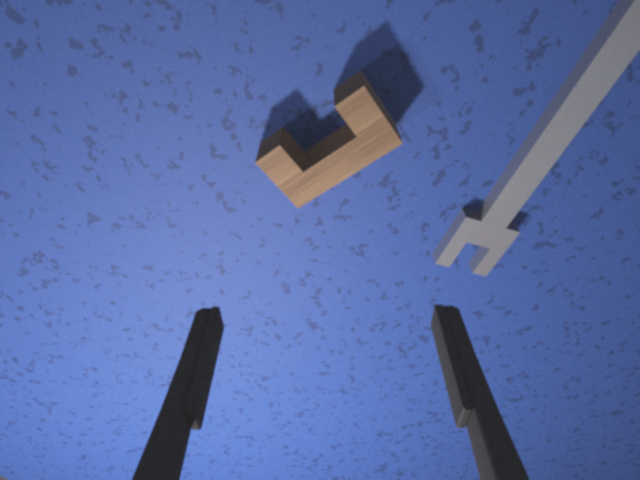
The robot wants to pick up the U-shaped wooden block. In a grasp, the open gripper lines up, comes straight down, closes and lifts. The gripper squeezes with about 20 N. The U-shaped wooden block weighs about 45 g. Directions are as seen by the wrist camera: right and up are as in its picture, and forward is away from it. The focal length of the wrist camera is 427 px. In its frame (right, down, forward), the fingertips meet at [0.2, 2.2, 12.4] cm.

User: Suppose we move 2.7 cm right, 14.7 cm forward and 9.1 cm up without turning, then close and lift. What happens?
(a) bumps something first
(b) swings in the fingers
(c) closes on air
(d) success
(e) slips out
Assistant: d
